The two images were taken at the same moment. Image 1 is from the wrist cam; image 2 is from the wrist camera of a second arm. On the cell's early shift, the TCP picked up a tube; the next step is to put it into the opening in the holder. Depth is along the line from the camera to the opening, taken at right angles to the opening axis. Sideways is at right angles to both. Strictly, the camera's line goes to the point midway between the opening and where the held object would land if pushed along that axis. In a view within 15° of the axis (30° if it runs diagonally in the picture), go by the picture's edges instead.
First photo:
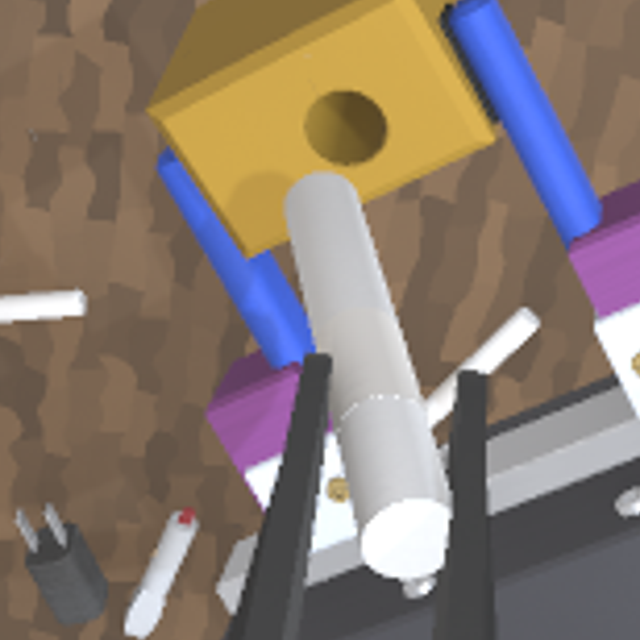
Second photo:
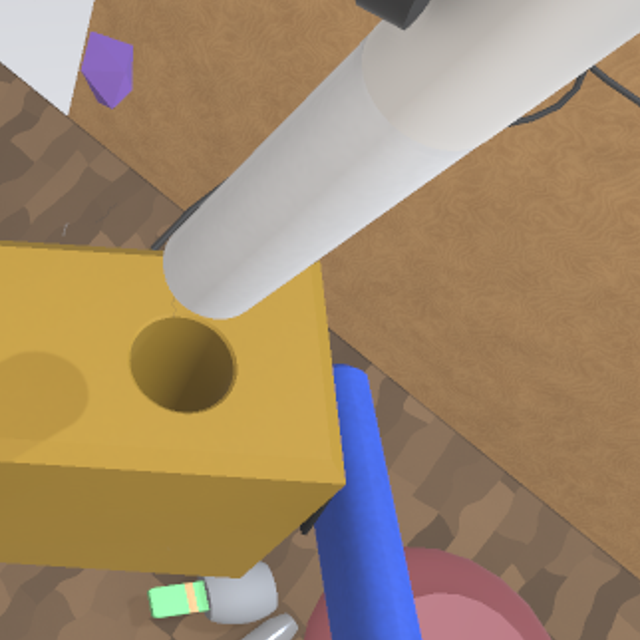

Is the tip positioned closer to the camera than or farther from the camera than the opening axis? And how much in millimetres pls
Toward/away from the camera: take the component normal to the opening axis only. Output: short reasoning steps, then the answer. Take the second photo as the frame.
The second photo: tip at (208, 272), opening at (182, 362)
The first photo: tip at (320, 201), opening at (344, 129)
Let g be the gap along the axis, d the offset away from the second photo's camera, and s the offset to the right in the second photo
s ≈ -1.5 mm
In the second photo it looks 8.2 mm out along the axis: 0.46 g + 0.89 d + 0.01 s = 8.2
In the first photo it looks 9.5 mm out along the axis: 0.41 g - 0.88 d - 0.25 s = 9.5
Solving: g = 19.9 mm, d = -1.1 mm
=> closer, 1.1 mm
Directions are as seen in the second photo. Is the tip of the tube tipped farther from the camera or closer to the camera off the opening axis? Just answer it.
farther
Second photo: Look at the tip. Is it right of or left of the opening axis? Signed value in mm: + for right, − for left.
-1.5
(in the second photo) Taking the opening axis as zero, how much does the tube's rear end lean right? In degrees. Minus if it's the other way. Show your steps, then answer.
Tip at (208, 272)
30 mm back along its center line: (402, 107)
If it were straight, that would be at (314, 45)
The difference has a component of 106.2 px right
At about 16.25 px/mm, that's 106.2 / 16.25 = 6.5 mm
Its rear end leans asin(6.5 / 30) = 13° that way, so its tip points left
=> 13
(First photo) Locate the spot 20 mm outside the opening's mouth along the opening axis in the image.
(331, 193)
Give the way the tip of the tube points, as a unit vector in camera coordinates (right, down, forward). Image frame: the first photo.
[-0.13, -0.60, 0.79]
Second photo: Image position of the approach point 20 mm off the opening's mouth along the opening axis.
(227, 270)
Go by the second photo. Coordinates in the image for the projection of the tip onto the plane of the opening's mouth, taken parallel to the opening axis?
(165, 364)
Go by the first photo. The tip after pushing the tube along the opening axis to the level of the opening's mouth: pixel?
(334, 137)
